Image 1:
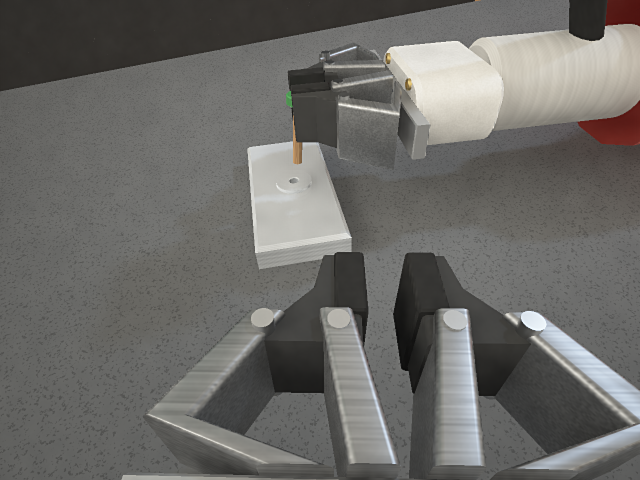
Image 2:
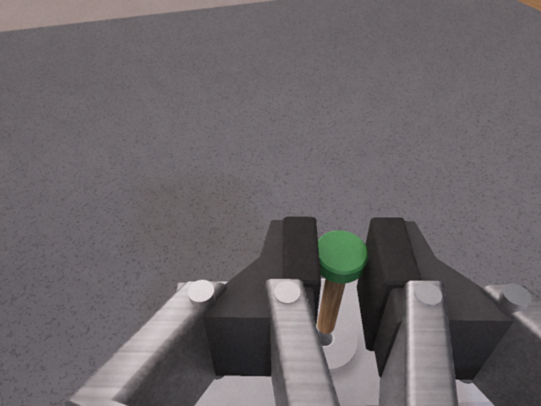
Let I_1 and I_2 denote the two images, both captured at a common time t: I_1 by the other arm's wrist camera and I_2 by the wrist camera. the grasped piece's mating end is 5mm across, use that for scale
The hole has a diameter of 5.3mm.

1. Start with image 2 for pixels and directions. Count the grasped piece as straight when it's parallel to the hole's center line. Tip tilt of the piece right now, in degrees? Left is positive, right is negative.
+2°

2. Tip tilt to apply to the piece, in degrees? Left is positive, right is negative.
-2°

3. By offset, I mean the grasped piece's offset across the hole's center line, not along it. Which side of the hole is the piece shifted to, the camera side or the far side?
The camera side, 3.1 mm.

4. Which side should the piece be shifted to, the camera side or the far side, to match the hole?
The far side, 3.1 mm.

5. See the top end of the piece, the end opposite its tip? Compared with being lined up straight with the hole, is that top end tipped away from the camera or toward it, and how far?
Toward the camera, 5 degrees.
